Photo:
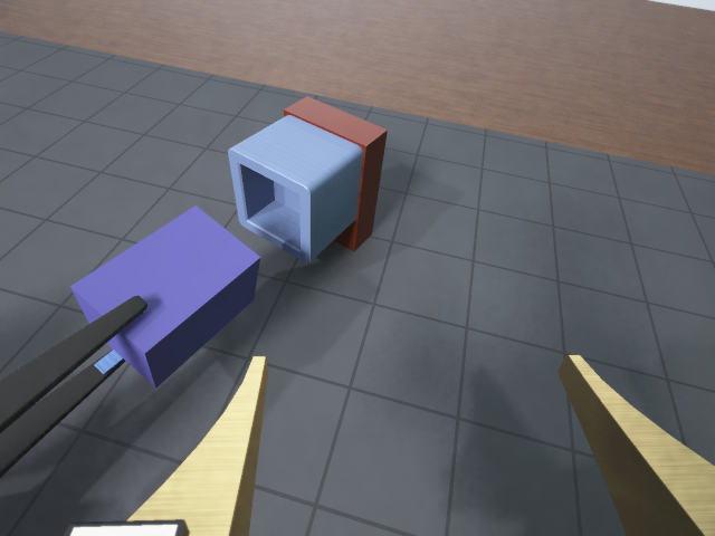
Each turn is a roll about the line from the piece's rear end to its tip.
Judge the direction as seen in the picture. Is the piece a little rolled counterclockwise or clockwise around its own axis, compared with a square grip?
Counterclockwise
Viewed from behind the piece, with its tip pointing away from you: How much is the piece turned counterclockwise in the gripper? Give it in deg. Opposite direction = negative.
11
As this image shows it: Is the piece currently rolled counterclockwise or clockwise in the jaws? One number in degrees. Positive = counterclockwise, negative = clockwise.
11
